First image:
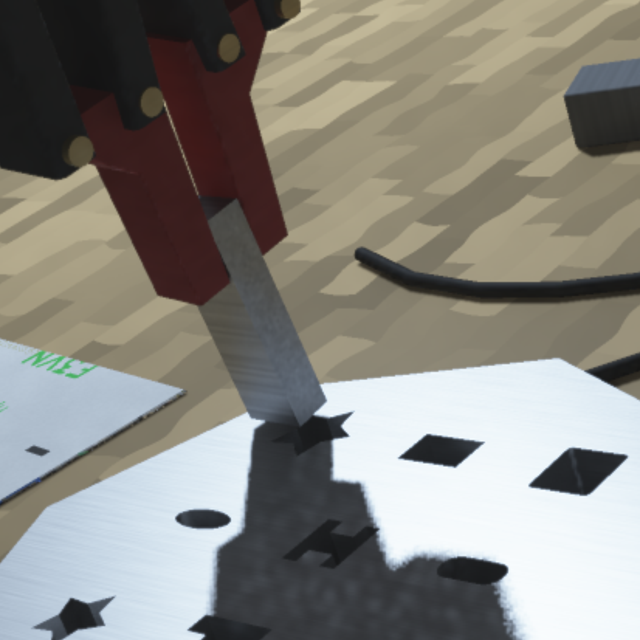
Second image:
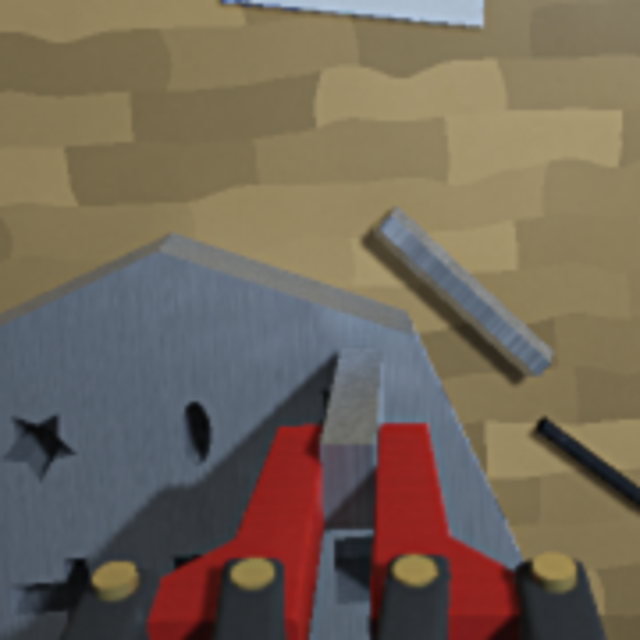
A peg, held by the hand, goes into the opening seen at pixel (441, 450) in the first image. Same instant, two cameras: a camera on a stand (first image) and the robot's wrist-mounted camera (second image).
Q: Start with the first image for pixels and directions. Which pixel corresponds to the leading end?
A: [289, 410]
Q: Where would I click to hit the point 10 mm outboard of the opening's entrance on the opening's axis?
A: [424, 398]
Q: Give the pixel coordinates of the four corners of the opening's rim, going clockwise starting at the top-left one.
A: [396, 458], [426, 433], [485, 442], [455, 468]
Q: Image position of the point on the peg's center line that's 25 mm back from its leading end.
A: [234, 292]
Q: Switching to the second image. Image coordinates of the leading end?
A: [362, 380]
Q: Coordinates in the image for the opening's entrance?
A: [356, 569]
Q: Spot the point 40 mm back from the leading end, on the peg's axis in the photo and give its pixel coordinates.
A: [349, 481]
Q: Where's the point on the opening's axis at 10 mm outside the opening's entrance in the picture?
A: [360, 600]
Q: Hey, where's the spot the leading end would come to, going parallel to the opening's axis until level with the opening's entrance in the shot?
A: [362, 377]
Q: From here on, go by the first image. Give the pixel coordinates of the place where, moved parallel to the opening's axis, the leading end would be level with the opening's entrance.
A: [292, 418]
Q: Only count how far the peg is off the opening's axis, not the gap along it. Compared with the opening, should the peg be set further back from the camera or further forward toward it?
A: Further forward
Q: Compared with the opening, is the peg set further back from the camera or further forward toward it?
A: Further back
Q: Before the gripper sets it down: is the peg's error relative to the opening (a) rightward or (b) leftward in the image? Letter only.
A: b
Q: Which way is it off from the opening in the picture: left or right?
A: Left
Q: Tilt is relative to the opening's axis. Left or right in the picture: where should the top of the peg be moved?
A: Right
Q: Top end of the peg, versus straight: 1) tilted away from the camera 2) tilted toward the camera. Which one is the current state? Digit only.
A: 2
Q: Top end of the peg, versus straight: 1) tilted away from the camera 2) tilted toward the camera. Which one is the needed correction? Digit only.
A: 1
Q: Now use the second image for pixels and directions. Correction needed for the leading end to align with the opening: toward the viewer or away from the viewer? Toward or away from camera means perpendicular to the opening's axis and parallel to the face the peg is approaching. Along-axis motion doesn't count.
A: Away
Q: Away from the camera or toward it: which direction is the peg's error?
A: Toward the camera.
